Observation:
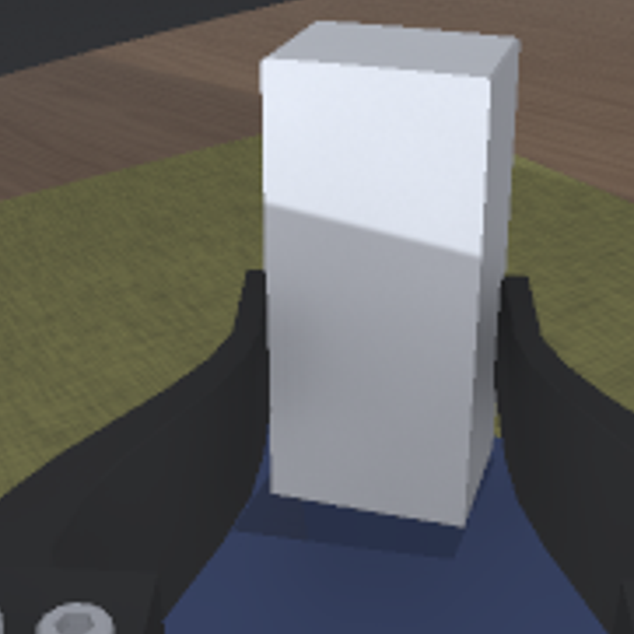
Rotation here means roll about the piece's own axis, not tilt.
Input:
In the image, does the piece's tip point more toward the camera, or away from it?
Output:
away
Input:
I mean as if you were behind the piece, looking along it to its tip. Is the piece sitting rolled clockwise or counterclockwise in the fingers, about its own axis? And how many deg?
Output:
clockwise, 14.9°
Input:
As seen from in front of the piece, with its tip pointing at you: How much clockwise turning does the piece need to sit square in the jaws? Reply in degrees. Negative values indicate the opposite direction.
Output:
14.9
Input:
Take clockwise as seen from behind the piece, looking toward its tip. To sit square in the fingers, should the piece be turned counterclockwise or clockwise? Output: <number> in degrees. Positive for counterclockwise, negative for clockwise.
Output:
14.9
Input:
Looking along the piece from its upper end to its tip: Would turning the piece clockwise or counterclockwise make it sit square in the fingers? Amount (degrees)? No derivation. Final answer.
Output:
counterclockwise, 14.9°
